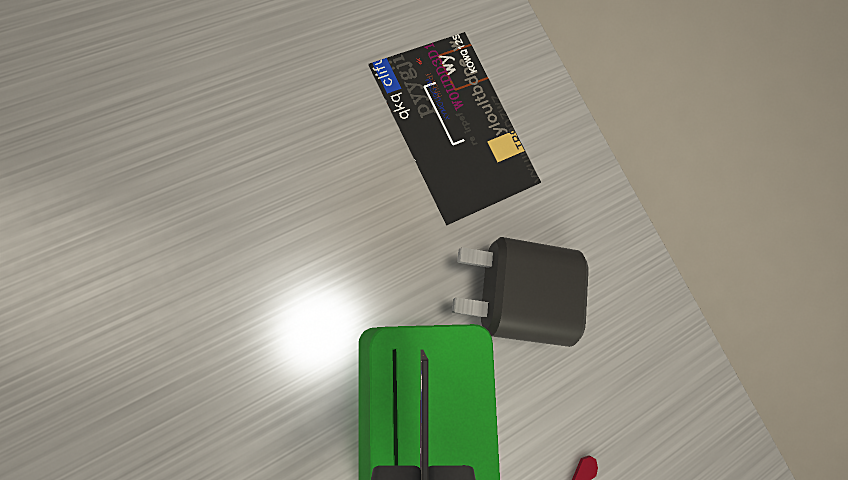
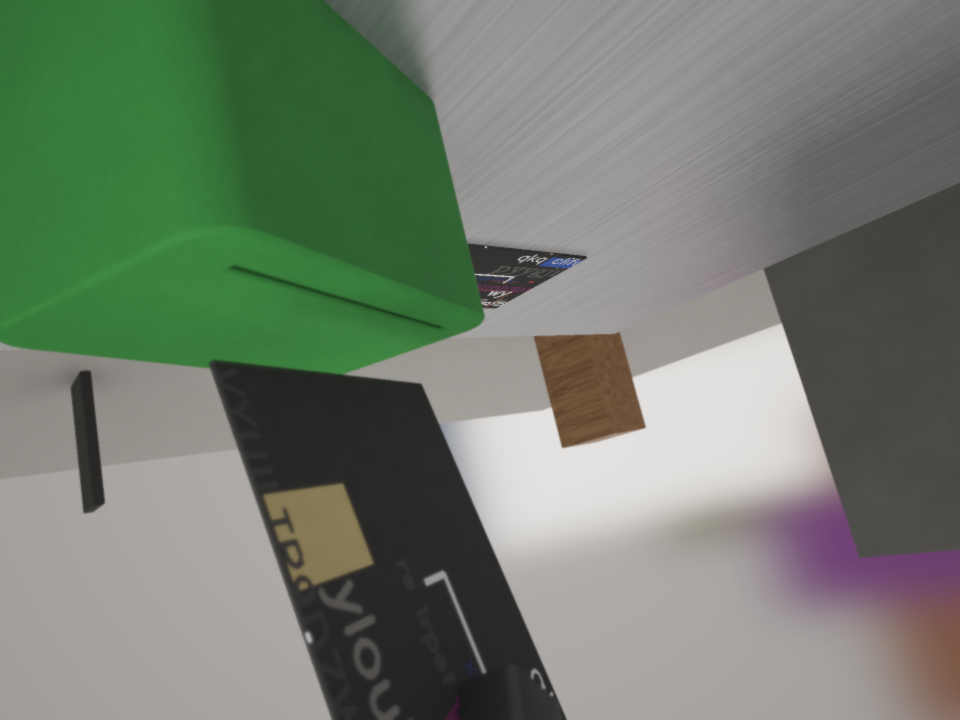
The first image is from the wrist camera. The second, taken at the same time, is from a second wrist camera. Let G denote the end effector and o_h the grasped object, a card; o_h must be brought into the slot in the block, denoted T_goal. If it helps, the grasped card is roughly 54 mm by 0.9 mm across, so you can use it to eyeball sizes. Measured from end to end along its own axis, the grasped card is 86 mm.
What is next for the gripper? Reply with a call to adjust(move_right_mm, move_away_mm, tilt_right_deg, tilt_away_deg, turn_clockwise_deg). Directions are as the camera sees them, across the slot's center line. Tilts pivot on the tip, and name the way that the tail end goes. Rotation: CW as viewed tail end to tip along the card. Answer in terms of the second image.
adjust(5.3, -3.7, -11, 5, -2)
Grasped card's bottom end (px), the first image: (421, 439)
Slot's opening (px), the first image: (396, 435)
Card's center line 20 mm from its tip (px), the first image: (422, 454)
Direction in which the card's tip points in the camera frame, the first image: [-0.01, 0.21, 0.98]
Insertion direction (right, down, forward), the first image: [-0.21, 0.18, 0.96]
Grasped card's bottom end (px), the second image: (339, 374)
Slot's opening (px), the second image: (361, 306)
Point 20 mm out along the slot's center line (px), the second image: (385, 430)
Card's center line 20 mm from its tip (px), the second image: (386, 492)
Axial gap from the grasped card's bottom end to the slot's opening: 9.3 mm
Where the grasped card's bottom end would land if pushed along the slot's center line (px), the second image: (328, 319)
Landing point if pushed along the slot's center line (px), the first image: (415, 433)
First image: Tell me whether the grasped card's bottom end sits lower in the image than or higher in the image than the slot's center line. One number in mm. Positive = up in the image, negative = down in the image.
0.3
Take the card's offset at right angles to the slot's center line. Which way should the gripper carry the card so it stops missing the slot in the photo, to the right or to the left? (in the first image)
It should carry it to the left.
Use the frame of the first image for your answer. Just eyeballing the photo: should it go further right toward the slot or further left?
It should go further left.
